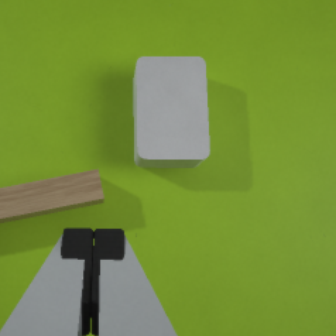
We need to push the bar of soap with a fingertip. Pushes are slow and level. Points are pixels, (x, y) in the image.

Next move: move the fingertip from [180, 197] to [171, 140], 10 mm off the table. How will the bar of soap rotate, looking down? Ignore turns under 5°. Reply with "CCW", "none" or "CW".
none
